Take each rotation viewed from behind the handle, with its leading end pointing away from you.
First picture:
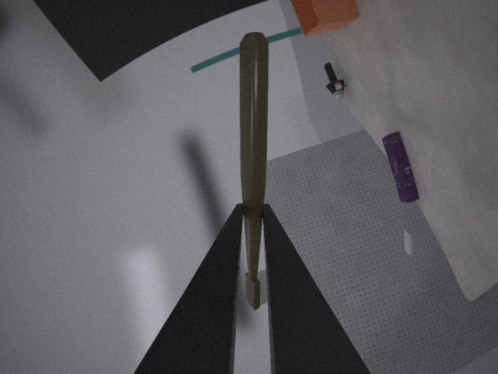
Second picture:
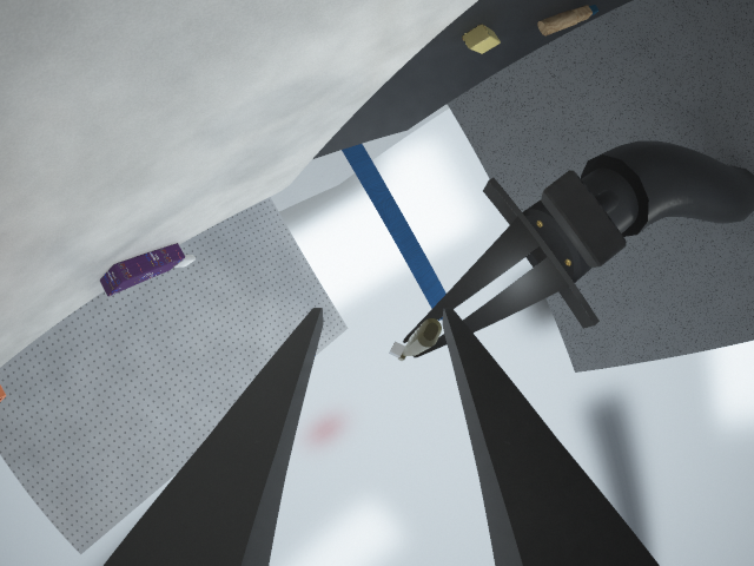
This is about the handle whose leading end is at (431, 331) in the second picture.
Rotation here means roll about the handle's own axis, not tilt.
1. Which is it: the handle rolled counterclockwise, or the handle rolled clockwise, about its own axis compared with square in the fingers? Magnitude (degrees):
29° clockwise
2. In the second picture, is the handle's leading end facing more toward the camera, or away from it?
toward
